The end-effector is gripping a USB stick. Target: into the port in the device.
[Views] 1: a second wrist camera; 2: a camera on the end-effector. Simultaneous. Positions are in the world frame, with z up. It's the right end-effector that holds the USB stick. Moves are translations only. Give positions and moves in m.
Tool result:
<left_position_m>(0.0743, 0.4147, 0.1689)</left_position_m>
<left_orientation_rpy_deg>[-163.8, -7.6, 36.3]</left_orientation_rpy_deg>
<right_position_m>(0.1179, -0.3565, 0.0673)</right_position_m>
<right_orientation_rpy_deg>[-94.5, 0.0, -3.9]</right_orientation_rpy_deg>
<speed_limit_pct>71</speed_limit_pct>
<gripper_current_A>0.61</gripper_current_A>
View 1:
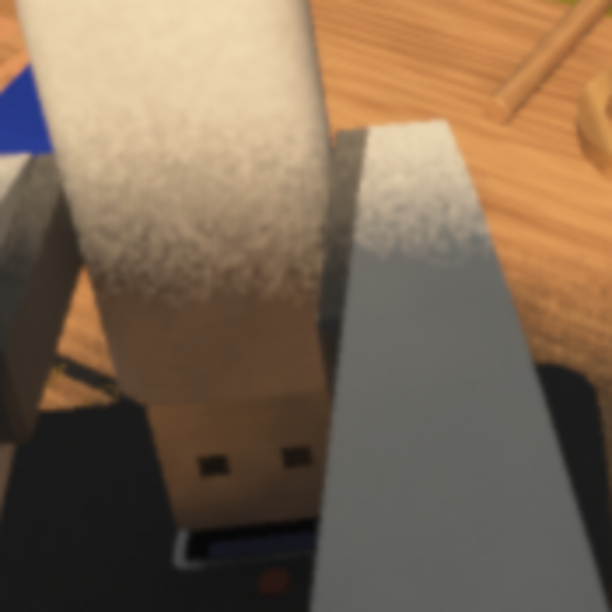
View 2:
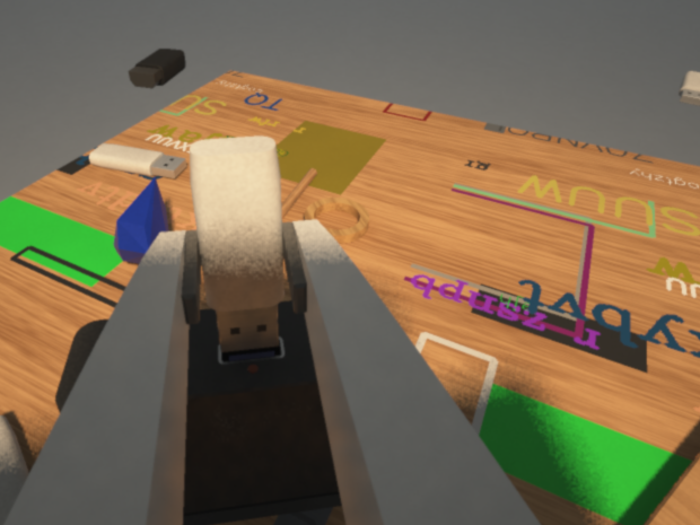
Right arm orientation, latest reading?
[-94.5, 0.0, -3.9]
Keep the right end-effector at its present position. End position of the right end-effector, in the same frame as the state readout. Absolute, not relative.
(0.1179, -0.3565, 0.0673)
